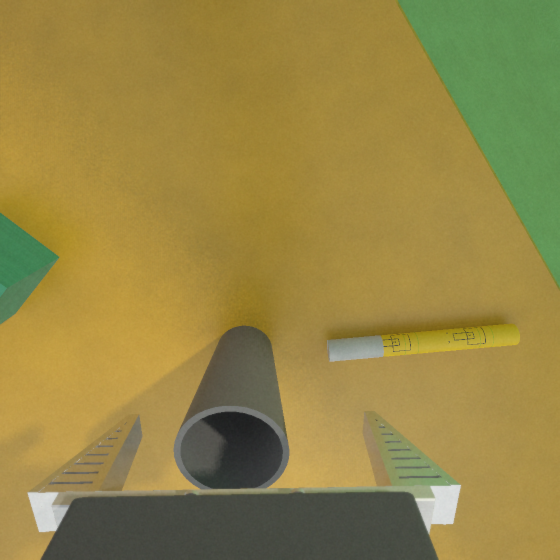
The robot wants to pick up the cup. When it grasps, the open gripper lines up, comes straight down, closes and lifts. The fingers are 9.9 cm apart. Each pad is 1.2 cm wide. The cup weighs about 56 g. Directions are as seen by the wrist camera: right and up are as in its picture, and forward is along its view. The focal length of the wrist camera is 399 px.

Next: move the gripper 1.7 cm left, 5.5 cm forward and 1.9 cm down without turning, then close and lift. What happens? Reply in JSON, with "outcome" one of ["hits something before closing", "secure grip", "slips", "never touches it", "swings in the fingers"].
{"outcome": "secure grip"}

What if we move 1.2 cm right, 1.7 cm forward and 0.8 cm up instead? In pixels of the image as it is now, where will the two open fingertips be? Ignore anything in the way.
(177, 396) and (379, 393)

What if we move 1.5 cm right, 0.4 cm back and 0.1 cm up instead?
(171, 425) and (398, 422)

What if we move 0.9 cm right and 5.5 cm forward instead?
(188, 391) and (358, 388)

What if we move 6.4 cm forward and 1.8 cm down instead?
(177, 415) and (341, 413)

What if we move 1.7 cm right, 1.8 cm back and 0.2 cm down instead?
(168, 446) and (415, 442)

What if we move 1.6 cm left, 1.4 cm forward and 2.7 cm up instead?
(116, 359) and (323, 356)

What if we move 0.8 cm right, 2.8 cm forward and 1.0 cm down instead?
(175, 424) and (367, 421)

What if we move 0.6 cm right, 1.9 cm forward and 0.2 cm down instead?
(165, 416) and (367, 413)
